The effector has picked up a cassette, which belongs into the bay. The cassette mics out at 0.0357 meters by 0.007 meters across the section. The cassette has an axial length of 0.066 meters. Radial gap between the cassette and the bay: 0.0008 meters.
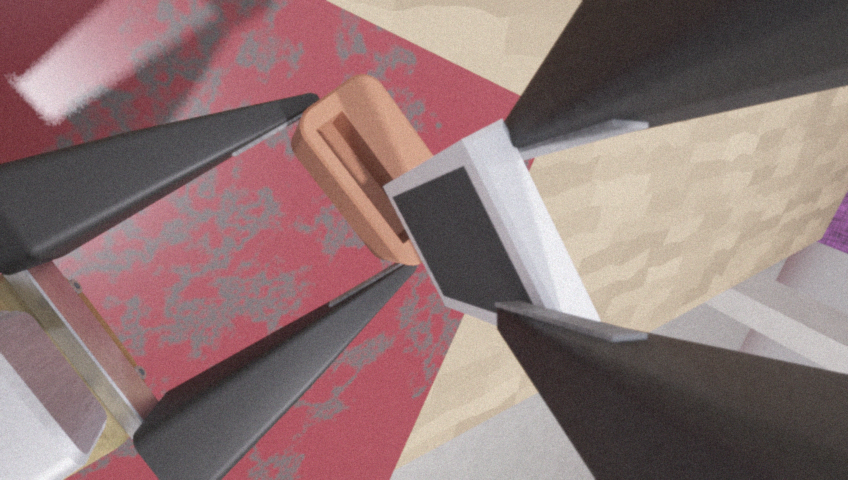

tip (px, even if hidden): [424, 240]
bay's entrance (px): [373, 178]
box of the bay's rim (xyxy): [315, 110, 427, 244]
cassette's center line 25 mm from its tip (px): [453, 240]
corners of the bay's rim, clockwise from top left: [315, 129], [341, 110], [427, 224], [403, 244]
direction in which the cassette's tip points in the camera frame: [-0.25, 0.01, 0.97]
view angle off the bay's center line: 14°
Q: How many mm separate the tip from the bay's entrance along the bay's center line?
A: Unclear when looking along the axis: probably 0 to 5 mm. A side view would settle it.
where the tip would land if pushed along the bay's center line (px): [421, 240]
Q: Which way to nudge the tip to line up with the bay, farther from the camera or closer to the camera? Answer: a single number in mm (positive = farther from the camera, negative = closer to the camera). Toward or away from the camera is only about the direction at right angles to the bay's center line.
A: -10.7
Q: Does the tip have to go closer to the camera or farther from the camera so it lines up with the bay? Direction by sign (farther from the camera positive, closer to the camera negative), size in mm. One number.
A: -10.7
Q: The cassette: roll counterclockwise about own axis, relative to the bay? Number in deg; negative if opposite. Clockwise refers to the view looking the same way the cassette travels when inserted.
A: -11
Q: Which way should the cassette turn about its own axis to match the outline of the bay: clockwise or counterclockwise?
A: counterclockwise
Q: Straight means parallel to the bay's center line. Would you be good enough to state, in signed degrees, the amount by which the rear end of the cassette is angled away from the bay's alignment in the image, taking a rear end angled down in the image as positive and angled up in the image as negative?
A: -2°
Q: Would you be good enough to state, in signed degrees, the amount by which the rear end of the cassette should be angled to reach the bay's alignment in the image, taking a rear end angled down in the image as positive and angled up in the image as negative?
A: +2°
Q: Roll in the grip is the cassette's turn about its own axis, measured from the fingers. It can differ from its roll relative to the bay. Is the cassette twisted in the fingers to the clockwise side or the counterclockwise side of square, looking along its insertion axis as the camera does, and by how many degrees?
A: the counterclockwise side, 28 degrees
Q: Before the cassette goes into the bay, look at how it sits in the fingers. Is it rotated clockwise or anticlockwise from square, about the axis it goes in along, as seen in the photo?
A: It's rotated anticlockwise from square.
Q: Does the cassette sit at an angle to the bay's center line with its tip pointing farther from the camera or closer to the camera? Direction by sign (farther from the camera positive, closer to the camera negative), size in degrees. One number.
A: 4
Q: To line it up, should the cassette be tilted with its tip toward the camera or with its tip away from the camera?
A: Tilt it 4° with its tip toward the camera.
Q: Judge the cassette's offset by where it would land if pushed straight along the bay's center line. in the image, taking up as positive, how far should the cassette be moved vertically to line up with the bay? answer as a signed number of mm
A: +18.2 mm
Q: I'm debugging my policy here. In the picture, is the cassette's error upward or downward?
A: Downward
